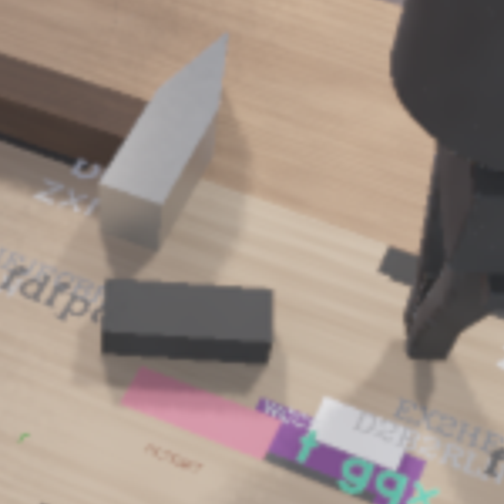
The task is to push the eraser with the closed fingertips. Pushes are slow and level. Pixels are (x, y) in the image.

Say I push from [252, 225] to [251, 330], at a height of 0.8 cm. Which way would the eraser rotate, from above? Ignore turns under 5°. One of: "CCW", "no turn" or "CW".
CW
